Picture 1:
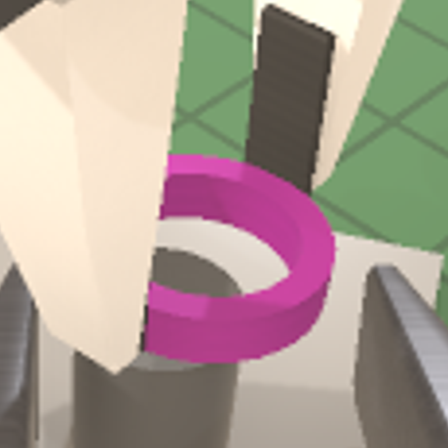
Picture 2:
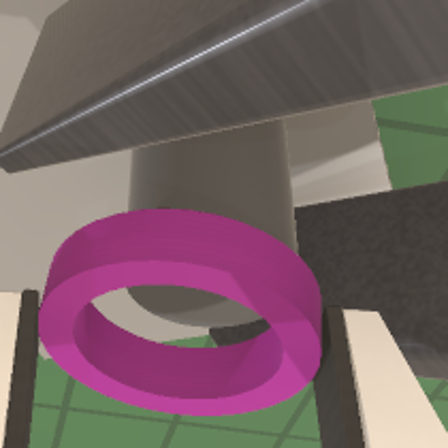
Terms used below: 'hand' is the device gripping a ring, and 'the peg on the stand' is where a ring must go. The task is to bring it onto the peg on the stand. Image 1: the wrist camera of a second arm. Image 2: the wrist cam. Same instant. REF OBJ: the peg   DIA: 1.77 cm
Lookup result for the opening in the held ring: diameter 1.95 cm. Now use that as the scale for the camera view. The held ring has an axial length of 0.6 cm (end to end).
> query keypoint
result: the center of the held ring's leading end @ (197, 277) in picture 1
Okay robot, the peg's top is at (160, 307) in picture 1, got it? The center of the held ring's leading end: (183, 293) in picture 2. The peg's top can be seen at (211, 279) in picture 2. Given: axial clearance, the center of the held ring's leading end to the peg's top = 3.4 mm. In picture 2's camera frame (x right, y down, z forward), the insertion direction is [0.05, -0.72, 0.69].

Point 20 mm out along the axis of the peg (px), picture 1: (173, 158)

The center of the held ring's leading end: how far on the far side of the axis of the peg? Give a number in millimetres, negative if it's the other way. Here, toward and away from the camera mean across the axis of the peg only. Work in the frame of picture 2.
-2.4

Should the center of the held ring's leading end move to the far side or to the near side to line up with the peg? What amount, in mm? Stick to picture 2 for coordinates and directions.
2.4 mm to the far side
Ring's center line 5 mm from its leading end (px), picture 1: (203, 239)
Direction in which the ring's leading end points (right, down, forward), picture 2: [0.14, -0.72, 0.68]

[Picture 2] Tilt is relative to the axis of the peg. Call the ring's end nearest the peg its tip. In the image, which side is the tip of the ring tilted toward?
Right

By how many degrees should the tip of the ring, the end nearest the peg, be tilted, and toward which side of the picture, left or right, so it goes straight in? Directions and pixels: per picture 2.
6° to the left
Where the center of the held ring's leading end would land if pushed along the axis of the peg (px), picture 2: (183, 264)
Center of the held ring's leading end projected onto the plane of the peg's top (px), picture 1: (194, 300)
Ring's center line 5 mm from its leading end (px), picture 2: (177, 338)
